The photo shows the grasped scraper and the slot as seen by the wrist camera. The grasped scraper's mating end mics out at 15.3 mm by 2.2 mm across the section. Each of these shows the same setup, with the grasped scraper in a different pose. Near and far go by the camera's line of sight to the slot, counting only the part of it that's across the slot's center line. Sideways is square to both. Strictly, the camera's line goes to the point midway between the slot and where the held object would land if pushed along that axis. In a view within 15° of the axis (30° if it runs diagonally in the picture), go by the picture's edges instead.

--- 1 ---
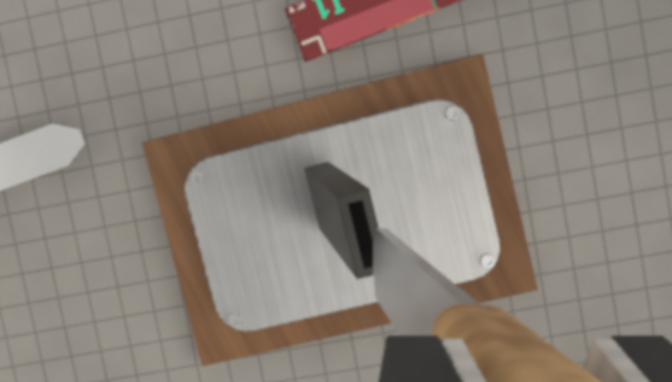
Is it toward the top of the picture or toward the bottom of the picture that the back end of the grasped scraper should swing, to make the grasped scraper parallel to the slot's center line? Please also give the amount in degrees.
down, 3.8 degrees
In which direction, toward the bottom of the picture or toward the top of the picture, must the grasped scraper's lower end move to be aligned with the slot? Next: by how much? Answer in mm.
up, 3.0 mm
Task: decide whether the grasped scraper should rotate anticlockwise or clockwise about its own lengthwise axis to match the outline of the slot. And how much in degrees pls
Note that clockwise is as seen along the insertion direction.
anticlockwise, 14.9 degrees
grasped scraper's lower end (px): (375, 256)

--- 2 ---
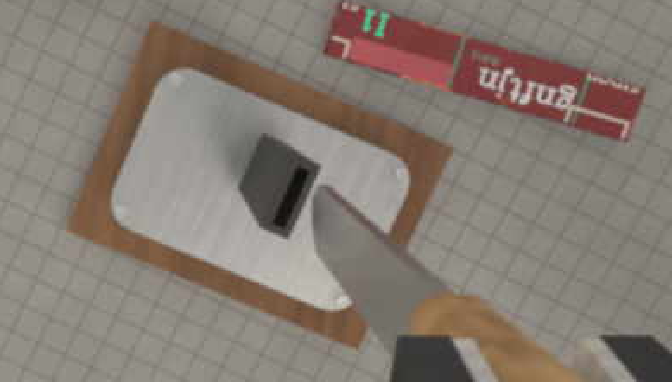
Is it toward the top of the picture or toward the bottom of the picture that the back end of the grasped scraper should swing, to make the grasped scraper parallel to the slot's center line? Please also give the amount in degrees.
up, 1.5 degrees
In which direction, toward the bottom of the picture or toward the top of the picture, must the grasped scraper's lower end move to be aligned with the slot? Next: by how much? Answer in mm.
down, 1.2 mm
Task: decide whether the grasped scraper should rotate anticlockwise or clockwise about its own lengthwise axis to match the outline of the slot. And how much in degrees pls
clockwise, 22.9 degrees
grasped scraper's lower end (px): (314, 210)

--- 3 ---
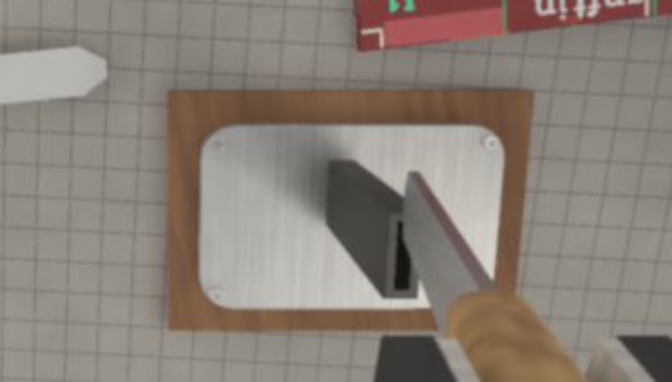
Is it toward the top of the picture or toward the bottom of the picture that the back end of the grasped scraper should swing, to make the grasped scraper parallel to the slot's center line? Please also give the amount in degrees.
up, 0.1 degrees
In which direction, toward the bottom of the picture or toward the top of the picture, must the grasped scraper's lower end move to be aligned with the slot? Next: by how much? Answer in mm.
down, 14.6 mm
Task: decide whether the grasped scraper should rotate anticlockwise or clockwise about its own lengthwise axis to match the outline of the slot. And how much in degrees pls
0.0 degrees
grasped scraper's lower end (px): (406, 196)

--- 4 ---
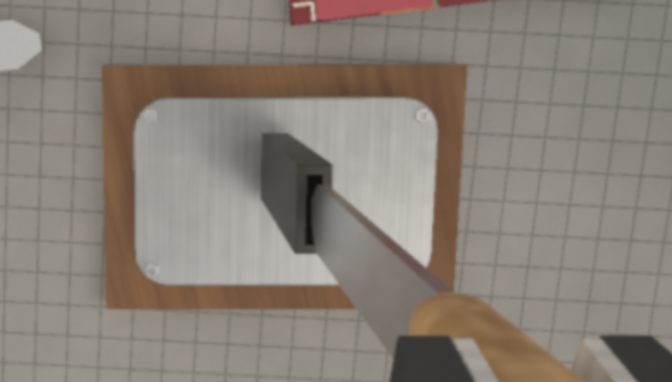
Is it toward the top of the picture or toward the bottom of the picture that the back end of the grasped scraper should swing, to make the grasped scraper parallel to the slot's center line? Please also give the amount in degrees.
0.0 degrees
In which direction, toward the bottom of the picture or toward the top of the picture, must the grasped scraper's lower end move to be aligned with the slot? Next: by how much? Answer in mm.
0.0 mm
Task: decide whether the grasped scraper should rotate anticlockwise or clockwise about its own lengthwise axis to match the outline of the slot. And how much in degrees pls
0.0 degrees
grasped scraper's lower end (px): (314, 210)

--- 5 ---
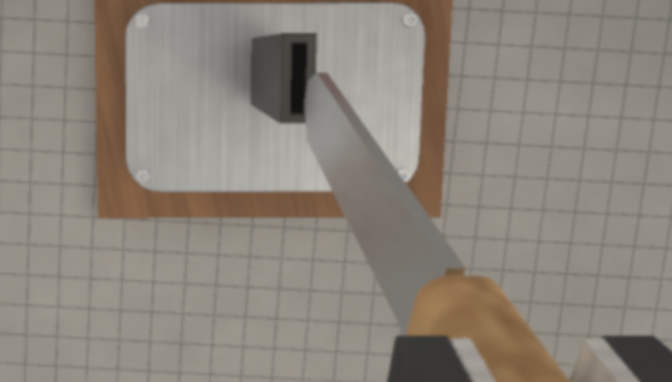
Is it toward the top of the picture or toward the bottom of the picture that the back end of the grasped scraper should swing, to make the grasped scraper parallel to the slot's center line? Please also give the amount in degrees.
up, 18.0 degrees
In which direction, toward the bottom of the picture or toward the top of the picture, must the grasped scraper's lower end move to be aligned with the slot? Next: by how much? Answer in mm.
up, 2.6 mm
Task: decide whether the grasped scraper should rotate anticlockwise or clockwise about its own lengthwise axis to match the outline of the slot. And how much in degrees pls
anticlockwise, 2.0 degrees
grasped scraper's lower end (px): (308, 93)

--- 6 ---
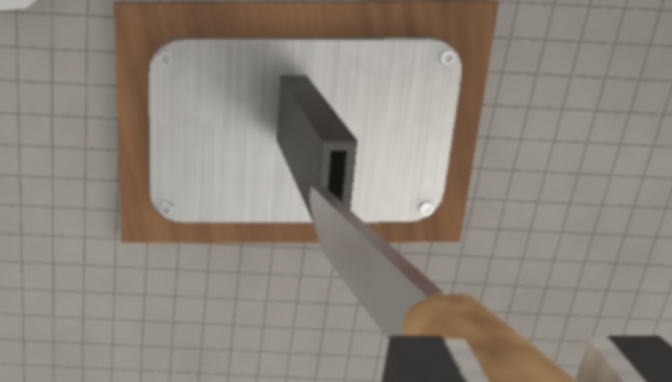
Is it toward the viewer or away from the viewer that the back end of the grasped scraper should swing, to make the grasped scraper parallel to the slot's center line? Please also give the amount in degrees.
away, 10.5 degrees
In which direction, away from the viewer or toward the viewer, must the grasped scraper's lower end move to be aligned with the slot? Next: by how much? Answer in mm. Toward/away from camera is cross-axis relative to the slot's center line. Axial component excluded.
toward, 2.9 mm
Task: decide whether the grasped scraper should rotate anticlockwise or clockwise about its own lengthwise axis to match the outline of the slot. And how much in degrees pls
clockwise, 10.9 degrees
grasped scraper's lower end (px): (314, 210)

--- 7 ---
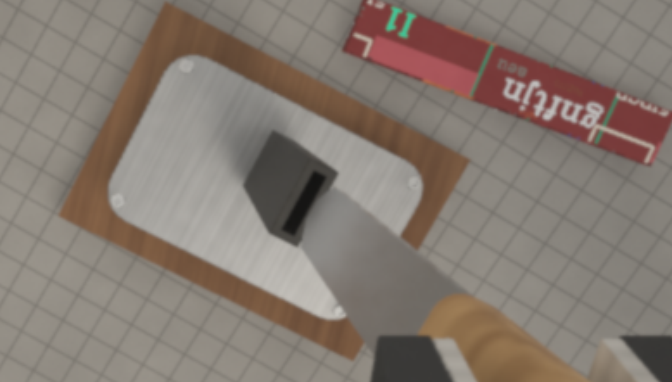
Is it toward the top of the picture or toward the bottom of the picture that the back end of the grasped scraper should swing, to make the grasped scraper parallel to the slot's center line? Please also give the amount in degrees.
0.0 degrees
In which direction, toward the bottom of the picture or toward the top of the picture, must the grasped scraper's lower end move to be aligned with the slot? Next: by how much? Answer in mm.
down, 0.6 mm
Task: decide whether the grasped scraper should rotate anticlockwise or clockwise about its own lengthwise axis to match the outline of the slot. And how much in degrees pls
0.0 degrees
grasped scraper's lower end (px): (313, 210)

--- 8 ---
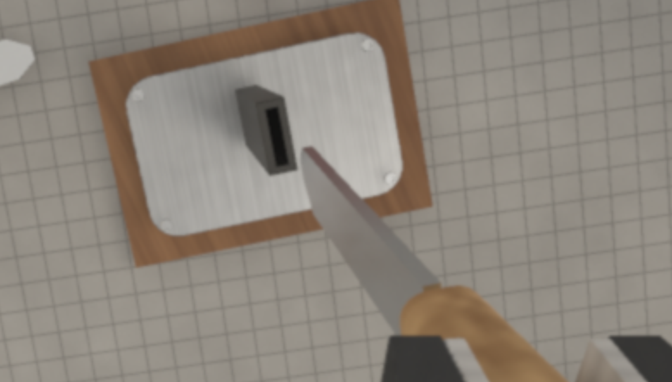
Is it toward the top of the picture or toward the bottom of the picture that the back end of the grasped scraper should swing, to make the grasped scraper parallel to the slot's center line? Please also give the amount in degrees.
up, 5.9 degrees
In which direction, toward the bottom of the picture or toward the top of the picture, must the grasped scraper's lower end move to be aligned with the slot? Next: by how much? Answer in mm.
up, 2.6 mm
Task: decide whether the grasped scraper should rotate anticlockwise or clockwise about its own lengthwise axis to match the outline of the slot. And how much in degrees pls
clockwise, 0.2 degrees
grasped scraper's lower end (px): (304, 169)
